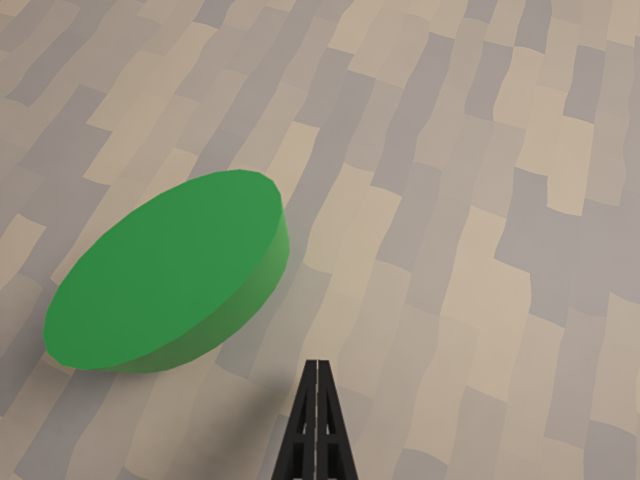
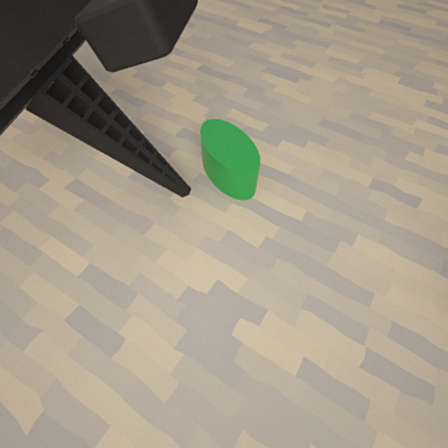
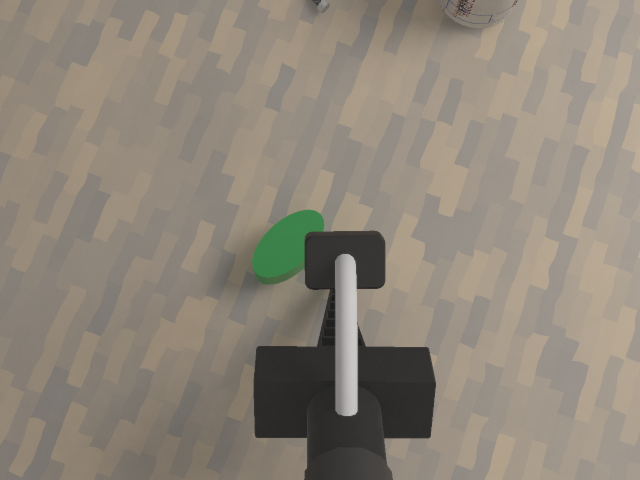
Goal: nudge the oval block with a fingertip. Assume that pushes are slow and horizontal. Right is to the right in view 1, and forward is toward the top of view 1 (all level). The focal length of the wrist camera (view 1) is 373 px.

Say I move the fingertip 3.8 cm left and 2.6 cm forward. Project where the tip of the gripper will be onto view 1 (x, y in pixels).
[198, 285]

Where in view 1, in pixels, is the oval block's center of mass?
[190, 276]

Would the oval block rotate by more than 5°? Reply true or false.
false

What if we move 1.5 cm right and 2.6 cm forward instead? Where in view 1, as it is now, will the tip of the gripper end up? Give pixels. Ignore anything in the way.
[364, 286]

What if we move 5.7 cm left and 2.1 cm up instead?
[77, 368]
